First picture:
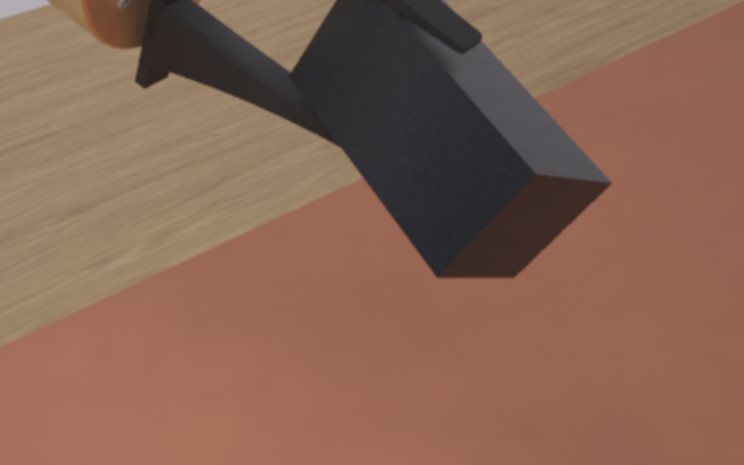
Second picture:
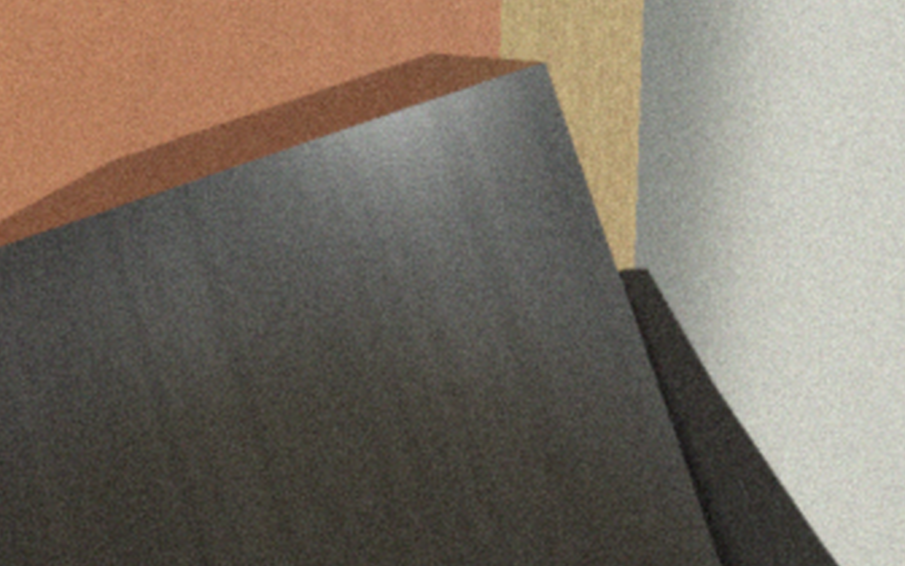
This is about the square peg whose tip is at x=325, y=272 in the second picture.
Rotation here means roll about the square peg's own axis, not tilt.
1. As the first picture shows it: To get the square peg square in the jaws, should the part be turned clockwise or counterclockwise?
Counterclockwise
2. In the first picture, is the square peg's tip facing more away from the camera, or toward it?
Toward
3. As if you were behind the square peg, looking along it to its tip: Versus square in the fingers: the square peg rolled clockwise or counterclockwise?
Counterclockwise
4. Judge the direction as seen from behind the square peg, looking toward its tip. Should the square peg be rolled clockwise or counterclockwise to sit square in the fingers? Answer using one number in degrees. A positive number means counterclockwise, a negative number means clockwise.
-16
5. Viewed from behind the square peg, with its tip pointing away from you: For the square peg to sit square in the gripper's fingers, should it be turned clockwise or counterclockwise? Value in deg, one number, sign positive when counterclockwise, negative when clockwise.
-16
